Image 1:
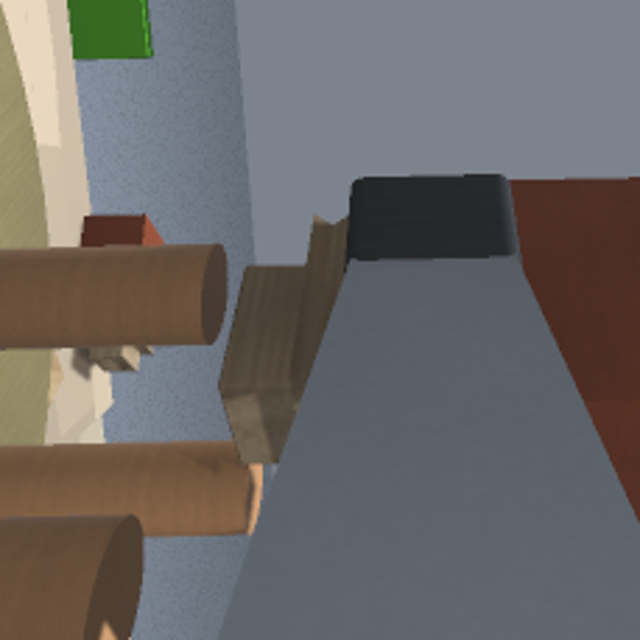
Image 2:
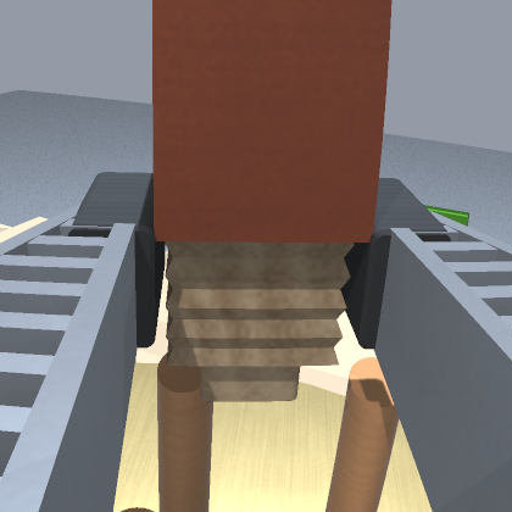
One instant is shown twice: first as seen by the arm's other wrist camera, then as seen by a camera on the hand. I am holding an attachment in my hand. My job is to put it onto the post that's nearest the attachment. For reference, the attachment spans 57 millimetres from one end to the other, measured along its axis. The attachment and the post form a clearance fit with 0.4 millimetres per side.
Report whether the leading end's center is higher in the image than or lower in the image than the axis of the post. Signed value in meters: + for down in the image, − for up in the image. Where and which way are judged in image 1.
0.0078

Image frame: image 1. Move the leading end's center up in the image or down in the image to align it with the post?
Up

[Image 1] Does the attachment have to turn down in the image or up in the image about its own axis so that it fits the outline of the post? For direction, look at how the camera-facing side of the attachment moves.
Up

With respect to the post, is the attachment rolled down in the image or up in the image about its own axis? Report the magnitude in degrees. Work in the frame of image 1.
8° down

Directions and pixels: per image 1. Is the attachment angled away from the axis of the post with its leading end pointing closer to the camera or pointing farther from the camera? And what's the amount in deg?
1° farther

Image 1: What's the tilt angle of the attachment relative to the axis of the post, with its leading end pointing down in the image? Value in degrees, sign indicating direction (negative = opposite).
0

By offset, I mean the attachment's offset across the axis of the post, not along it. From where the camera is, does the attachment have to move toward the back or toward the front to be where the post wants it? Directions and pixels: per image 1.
front

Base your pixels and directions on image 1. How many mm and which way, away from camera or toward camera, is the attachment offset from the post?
5.0 mm away from the camera.
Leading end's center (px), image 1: (243, 363)
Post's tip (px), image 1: (215, 292)
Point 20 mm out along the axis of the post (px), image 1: (402, 288)
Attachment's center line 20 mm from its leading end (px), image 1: (420, 360)
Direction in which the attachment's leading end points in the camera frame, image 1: [-1.00, 0.02, 0.03]
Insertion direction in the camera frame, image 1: [-1.00, 0.02, 0.01]
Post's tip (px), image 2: (186, 367)
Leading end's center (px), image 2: (245, 365)
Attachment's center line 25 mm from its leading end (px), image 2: (253, 212)
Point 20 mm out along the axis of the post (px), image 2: (187, 250)
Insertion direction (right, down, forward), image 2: [-0.02, 0.96, 0.29]
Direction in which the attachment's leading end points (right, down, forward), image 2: [-0.01, 0.95, 0.31]
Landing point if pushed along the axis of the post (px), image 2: (244, 374)
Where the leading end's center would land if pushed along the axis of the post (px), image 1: (228, 363)

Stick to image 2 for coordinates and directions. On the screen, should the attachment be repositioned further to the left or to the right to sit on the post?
It should be repositioned further to the left.
